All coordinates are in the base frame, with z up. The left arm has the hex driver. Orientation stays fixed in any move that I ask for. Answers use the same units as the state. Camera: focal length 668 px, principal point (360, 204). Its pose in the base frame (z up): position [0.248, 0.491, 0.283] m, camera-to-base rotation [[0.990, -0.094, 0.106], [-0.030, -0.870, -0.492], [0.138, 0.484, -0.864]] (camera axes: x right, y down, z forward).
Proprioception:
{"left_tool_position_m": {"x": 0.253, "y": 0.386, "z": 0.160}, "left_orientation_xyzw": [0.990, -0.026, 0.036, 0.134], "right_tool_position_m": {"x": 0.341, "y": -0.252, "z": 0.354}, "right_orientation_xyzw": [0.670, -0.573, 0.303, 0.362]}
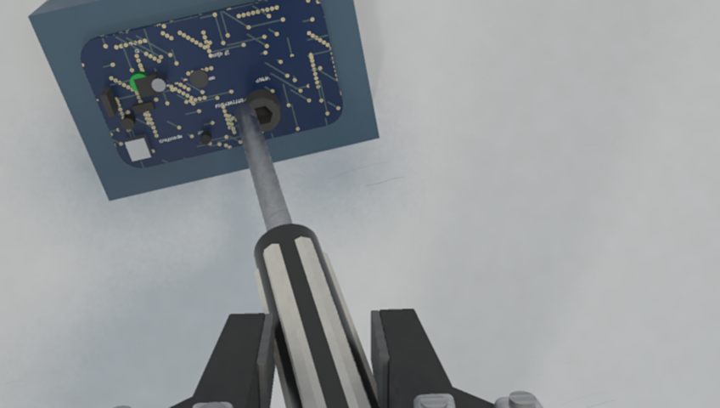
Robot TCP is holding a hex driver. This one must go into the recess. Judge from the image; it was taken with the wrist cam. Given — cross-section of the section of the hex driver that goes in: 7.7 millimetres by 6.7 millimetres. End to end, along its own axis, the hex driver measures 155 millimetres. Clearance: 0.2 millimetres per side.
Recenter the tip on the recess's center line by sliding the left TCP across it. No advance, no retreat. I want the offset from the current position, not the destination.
{"x": 0.006, "y": -0.006, "z": 0.000}

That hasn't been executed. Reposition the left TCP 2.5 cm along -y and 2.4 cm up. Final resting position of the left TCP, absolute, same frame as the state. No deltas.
{"x": 0.253, "y": 0.361, "z": 0.184}
